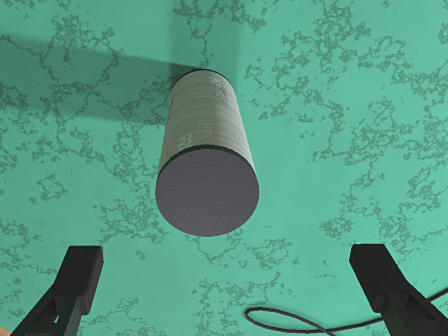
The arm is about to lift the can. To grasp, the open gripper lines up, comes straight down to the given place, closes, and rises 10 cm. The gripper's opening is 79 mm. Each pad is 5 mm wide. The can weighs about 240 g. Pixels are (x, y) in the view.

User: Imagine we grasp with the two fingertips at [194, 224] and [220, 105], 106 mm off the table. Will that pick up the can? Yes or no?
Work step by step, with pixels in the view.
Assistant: Way in: clear.
The fingers overlap it by 28 mm from their tips.
Width at the pads: 52 mm
Once gripped, the pads press on it head-on.
Weight: about 240 g
Center of mass: [204, 136], 1 mm horizontally from the middle of where it's gripped
The pads can hold that.
Answer: Yes
